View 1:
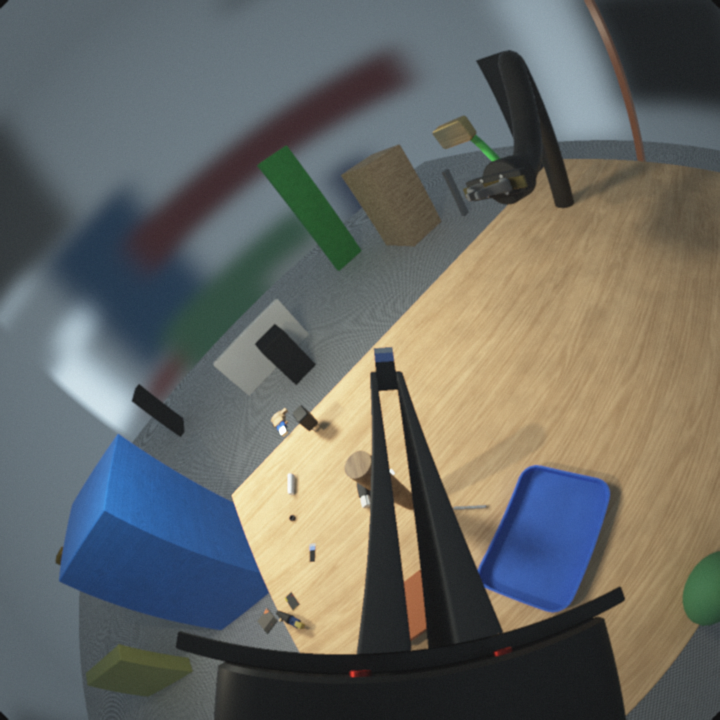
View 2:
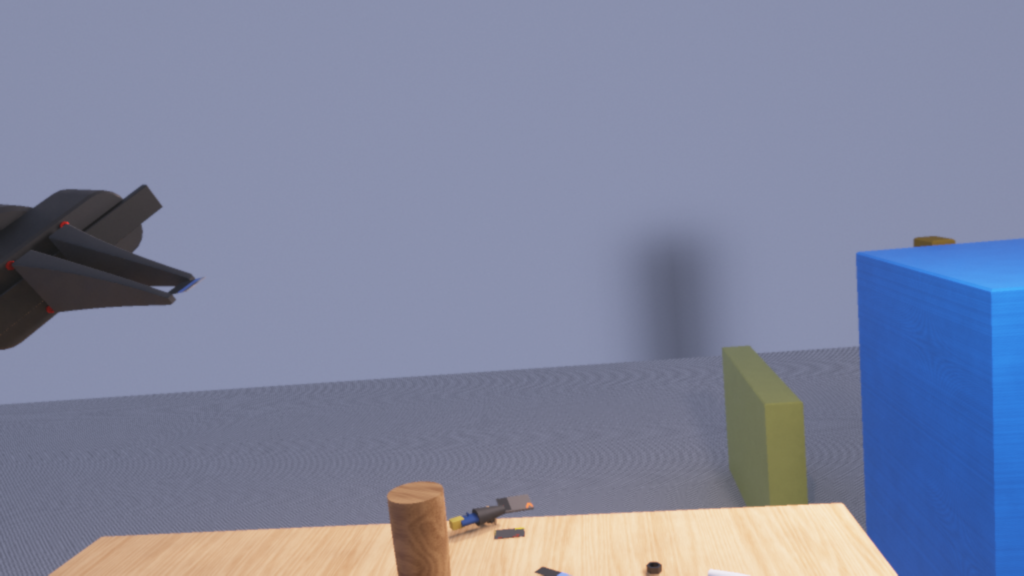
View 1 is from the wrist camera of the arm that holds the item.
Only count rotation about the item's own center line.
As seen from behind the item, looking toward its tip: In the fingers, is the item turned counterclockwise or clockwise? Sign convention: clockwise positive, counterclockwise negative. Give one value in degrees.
-5
